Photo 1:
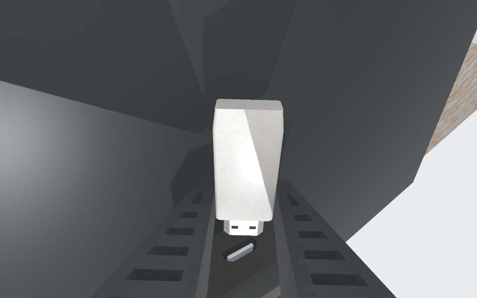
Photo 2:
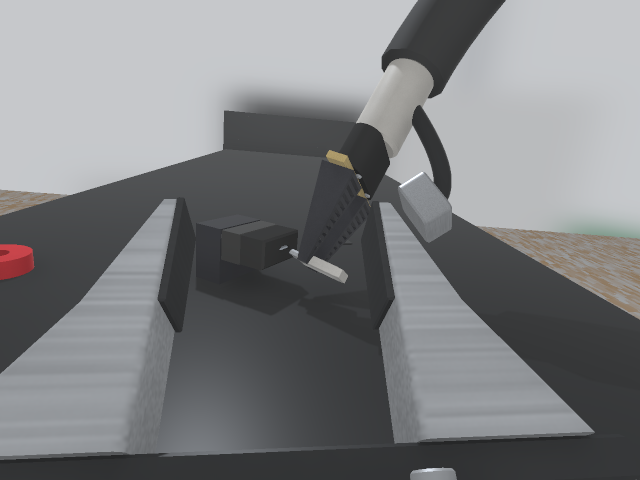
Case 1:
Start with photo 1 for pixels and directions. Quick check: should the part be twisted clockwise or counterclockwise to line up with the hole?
counterclockwise

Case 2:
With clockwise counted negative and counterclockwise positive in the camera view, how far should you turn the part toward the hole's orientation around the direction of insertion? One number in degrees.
+34°

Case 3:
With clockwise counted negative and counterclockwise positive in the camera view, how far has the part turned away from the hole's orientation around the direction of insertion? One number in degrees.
-34°

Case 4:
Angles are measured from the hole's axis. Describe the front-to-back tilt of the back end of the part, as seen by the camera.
Leaning away from the camera

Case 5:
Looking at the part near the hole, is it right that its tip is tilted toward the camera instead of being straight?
Yes

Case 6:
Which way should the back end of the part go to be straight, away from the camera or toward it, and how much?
Toward the camera, 8 degrees.

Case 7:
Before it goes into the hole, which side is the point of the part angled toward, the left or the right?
It's angled toward the right.

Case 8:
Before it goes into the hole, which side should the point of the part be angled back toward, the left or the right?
It should be angled back toward the left.

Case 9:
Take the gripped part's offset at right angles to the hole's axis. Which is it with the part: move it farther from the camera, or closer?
Move it closer to the camera, 2.1 mm.
